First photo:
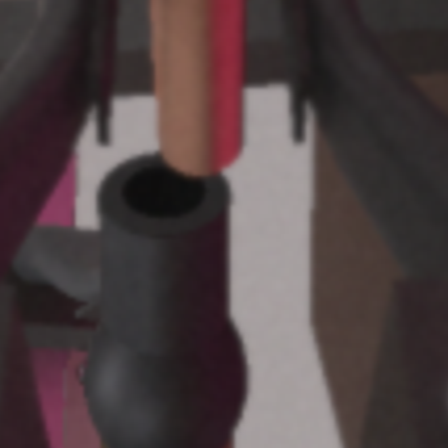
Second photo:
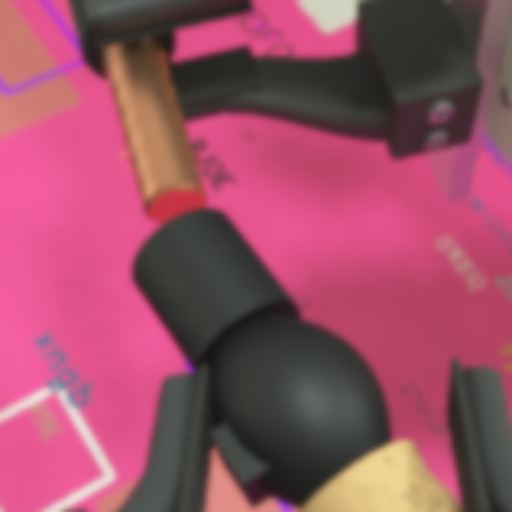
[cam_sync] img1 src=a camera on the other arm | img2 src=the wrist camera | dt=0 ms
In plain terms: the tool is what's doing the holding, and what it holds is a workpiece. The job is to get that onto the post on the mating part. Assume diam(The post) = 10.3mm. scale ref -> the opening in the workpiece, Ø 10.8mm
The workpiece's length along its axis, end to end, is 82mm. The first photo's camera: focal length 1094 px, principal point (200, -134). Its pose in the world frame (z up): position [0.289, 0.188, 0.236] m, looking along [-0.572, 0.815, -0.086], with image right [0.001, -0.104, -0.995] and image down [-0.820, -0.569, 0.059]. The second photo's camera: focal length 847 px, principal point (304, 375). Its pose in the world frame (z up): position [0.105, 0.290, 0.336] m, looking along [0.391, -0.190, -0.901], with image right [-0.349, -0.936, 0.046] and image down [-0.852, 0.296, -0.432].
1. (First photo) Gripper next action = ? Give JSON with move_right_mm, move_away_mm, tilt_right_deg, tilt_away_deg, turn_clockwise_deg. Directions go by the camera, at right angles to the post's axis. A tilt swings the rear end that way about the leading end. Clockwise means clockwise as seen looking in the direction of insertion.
{"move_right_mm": 4.8, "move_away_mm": -1.2, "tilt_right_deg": 1, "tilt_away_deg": 17, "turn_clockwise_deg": 0}
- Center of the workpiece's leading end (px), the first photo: (164, 190)
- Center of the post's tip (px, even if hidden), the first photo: (201, 142)
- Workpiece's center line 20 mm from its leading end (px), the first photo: (165, 314)
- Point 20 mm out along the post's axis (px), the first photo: (202, 238)
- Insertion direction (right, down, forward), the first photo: [-0.01, -0.78, -0.62]
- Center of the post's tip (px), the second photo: (177, 207)
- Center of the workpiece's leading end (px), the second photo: (181, 250)
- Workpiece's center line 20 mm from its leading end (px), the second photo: (255, 351)
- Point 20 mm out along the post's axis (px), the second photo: (209, 315)
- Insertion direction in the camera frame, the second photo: [-0.29, -0.87, 0.39]
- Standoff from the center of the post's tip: 11.0 mm
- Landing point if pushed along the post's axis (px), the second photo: (164, 191)
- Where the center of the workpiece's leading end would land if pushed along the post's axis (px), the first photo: (161, 135)

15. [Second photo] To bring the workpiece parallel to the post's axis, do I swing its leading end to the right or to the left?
Right

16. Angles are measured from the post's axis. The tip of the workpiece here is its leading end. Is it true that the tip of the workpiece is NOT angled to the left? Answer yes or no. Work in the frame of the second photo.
no

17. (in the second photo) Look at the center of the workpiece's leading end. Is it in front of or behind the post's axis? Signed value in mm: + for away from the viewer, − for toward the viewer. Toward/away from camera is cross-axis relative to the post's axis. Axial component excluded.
-4.8

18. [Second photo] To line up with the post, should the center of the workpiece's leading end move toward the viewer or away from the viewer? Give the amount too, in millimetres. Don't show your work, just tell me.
4.8 mm away

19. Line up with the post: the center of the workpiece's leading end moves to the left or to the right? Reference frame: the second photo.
Right

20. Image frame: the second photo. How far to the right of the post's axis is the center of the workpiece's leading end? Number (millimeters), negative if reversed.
-1.1
